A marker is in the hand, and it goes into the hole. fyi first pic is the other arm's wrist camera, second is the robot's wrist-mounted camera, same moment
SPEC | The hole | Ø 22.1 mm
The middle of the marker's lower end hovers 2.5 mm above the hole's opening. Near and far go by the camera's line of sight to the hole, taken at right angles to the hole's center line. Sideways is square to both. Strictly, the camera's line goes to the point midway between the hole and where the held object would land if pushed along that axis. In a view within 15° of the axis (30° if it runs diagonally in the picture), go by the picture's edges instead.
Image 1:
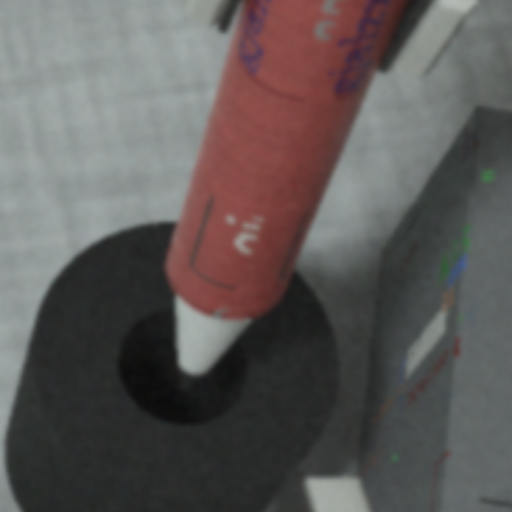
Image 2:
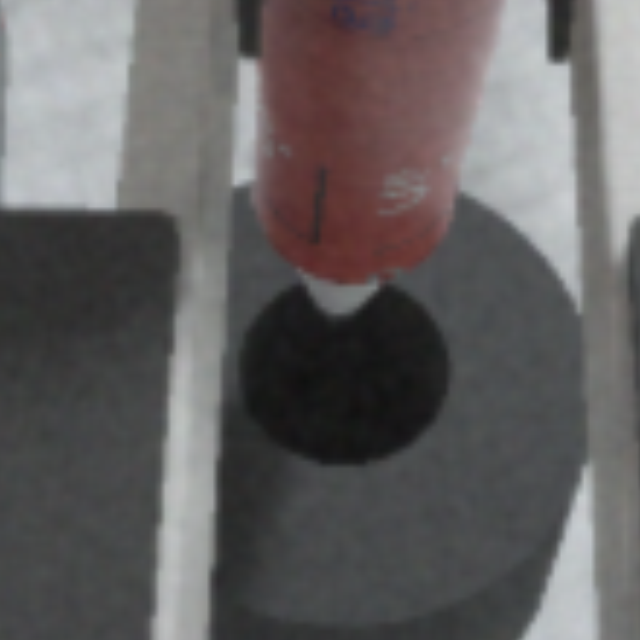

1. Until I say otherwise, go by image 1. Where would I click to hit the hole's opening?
(182, 365)
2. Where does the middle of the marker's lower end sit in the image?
(185, 386)
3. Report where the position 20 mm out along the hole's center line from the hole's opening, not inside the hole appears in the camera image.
(207, 313)
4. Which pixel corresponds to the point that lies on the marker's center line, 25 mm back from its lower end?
(214, 305)
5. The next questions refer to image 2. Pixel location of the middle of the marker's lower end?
(334, 316)
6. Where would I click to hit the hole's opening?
(344, 368)
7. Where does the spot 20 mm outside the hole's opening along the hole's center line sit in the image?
(345, 286)
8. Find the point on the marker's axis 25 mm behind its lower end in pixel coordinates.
(347, 230)
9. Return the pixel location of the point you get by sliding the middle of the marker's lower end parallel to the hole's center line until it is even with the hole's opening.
(334, 326)
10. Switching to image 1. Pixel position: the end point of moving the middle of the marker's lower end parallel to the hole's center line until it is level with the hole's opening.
(182, 392)
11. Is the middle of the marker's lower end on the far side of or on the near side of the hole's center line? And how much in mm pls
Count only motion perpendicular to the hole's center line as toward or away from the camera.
4.5 mm to the near side
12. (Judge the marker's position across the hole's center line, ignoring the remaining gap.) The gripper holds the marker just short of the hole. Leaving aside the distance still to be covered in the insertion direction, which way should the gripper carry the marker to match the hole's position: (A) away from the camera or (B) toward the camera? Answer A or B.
A
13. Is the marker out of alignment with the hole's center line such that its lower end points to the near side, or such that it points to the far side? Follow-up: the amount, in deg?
5° to the near side
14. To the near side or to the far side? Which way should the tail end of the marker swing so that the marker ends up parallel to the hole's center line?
Near side
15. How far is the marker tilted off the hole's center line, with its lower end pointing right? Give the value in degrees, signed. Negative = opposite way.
4
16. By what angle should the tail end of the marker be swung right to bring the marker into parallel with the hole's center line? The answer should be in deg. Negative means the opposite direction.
4
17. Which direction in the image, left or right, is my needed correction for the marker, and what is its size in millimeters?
Left, 2.0 mm
